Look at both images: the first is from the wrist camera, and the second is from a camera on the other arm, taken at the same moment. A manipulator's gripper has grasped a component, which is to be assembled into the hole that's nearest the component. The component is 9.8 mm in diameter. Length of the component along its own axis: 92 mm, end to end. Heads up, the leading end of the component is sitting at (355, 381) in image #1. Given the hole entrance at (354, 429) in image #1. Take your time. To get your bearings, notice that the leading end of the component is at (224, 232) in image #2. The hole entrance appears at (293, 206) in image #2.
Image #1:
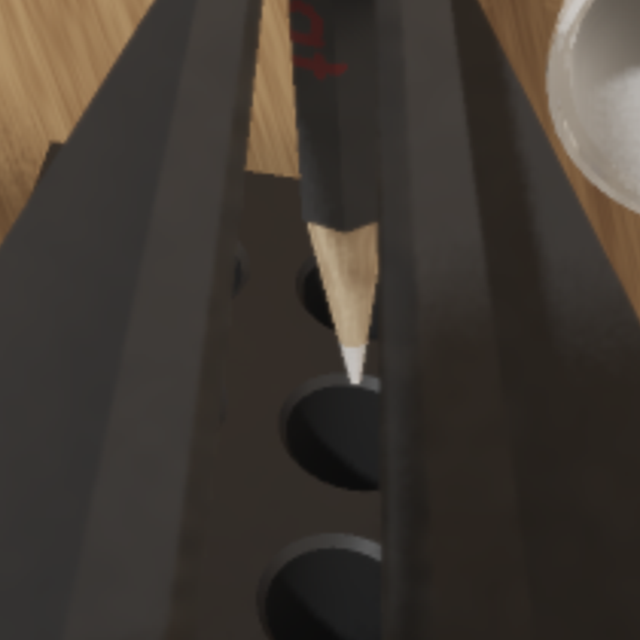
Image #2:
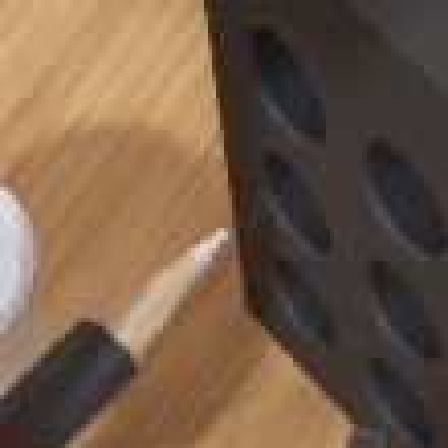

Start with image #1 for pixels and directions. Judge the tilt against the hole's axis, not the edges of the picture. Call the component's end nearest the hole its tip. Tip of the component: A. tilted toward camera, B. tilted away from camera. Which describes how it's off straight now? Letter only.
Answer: A
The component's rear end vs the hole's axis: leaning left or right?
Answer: left
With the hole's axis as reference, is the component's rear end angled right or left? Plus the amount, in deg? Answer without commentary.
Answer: left, 11°
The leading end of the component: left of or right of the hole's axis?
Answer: left
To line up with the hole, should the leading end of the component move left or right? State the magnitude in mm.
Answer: right, 0.9 mm
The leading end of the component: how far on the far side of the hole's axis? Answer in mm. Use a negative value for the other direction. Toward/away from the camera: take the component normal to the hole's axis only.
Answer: -5.3
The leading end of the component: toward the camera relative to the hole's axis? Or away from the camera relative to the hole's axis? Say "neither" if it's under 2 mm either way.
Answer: toward
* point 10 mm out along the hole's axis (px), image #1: (367, 362)
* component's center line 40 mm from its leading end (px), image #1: (335, 40)
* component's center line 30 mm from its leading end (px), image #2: (63, 391)
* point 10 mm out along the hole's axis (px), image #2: (234, 243)
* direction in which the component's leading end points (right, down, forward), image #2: [0.63, -0.71, 0.30]
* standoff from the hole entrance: 12.0 mm
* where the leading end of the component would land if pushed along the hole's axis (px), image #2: (297, 187)
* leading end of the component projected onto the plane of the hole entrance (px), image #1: (340, 464)
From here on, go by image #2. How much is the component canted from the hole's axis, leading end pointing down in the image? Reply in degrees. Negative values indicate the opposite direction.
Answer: -12
